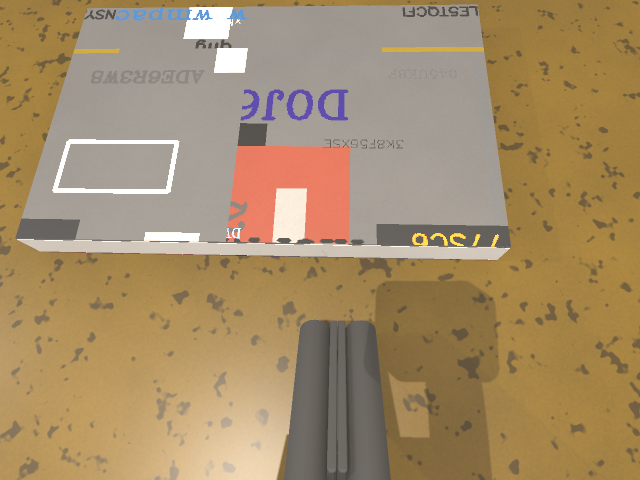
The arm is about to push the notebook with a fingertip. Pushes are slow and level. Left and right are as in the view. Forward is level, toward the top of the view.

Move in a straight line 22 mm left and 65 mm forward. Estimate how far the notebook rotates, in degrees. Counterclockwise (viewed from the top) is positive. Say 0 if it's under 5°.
0

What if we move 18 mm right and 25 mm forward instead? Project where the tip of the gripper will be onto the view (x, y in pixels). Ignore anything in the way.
(399, 255)
